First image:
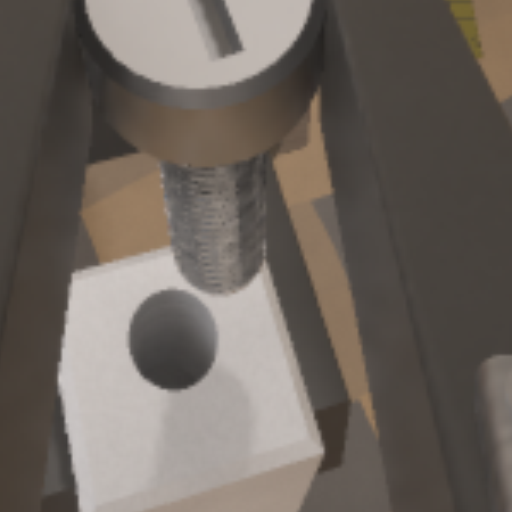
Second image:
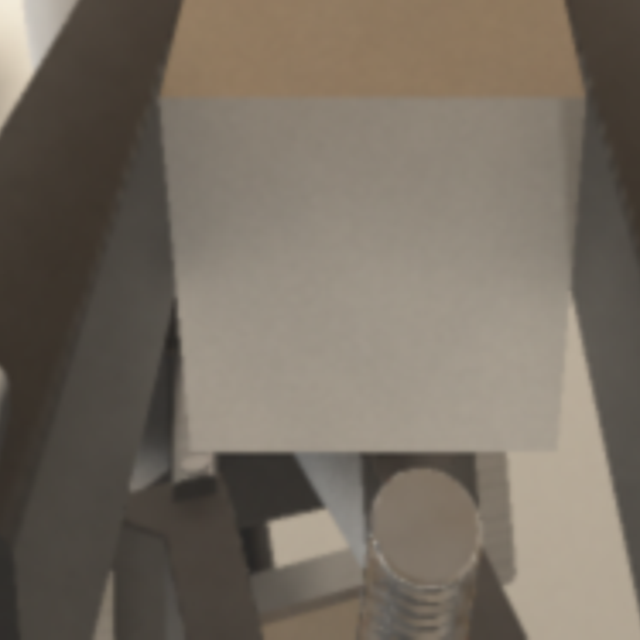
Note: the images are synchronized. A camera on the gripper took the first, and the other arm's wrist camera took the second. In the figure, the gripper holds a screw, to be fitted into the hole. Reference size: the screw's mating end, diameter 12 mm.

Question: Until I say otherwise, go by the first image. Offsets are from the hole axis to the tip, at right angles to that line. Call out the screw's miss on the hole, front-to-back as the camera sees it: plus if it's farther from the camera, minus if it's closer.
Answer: +3.2 mm
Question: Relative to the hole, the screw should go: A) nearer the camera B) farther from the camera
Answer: A
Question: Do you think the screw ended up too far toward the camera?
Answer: No
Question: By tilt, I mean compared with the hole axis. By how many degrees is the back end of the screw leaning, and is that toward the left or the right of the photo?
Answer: 5°, toward the left.
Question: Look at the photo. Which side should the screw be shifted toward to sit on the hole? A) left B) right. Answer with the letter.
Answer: A
